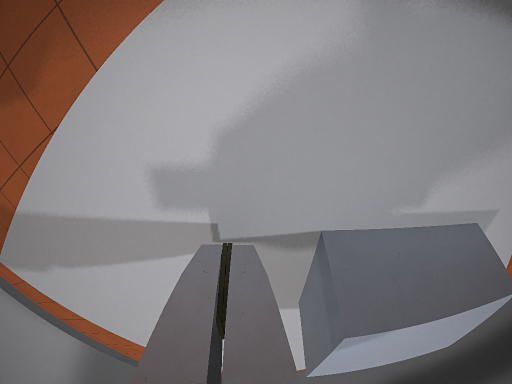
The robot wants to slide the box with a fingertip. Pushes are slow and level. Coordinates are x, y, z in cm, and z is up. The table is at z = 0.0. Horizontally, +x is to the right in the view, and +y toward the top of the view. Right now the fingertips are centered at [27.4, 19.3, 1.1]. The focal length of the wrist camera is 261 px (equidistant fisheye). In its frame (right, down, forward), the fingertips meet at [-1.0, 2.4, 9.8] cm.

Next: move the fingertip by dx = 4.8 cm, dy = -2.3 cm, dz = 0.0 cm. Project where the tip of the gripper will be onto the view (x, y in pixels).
[336, 281]

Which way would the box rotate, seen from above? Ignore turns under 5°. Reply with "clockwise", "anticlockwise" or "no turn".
no turn

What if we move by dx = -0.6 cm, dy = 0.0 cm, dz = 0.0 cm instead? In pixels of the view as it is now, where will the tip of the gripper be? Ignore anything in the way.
[212, 254]

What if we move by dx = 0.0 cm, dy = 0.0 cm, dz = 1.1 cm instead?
[227, 279]

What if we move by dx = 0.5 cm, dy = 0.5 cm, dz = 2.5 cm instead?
[239, 307]

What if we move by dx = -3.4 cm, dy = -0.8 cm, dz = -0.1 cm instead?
[153, 261]
